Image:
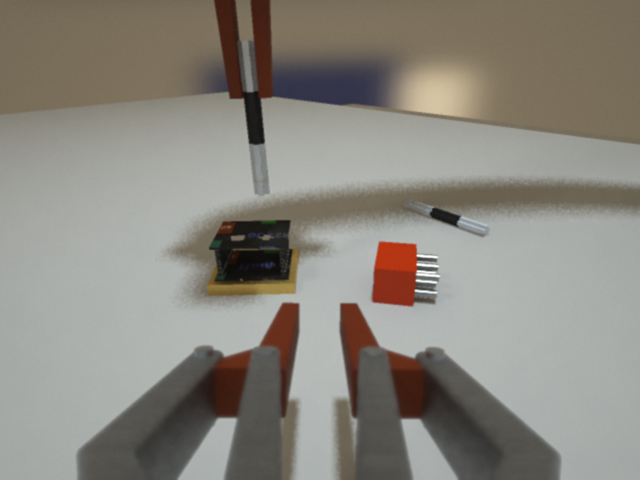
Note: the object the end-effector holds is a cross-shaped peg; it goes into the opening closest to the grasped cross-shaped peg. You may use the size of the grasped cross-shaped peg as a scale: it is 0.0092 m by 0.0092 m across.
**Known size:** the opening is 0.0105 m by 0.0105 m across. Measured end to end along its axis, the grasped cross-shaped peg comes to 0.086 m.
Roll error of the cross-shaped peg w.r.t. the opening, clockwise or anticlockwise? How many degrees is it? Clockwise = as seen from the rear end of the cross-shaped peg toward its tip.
Unclear from this view: probably between 25° clockwise and 7° anticlockwise. A closer look or another angle would help.

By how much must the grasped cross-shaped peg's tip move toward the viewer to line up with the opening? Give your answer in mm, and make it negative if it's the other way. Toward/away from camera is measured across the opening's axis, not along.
0

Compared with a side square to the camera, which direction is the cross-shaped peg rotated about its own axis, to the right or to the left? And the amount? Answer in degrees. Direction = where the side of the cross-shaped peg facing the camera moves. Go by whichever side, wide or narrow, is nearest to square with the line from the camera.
Hard to tell from this view: probably between 15° left and 17° right. I'd look again from closer, or from another side.
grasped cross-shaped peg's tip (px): [262, 193]
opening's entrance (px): [266, 236]
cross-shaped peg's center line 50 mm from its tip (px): [253, 110]
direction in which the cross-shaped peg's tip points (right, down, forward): [0.03, 0.90, 0.44]
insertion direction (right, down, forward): [0.03, 0.90, 0.44]
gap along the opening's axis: 30 mm
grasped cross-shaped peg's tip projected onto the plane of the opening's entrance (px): [266, 236]
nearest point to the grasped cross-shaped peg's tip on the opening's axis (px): [262, 193]
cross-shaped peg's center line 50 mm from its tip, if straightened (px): [254, 110]
